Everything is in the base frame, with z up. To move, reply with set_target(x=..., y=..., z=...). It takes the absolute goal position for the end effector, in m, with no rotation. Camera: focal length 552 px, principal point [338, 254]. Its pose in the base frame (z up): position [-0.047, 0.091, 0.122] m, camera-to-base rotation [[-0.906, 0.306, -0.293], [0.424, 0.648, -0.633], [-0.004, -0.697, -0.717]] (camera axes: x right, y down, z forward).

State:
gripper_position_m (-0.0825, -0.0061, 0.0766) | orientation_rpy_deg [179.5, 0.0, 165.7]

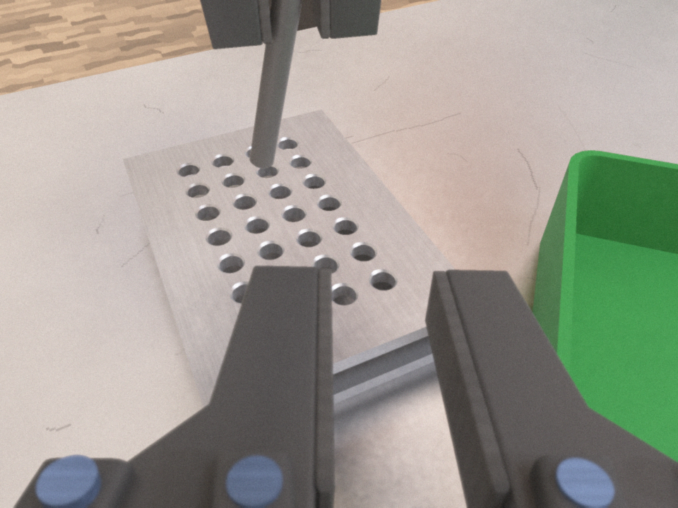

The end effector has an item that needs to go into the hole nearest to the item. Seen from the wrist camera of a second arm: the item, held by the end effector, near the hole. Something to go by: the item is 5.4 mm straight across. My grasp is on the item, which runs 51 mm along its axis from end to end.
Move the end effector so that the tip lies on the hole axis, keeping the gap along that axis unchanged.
set_target(x=-0.0827, y=-0.0086, z=0.0766)

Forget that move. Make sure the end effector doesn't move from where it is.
set_target(x=-0.0825, y=-0.0061, z=0.0766)

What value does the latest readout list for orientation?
[179.5, 0.0, 165.7]
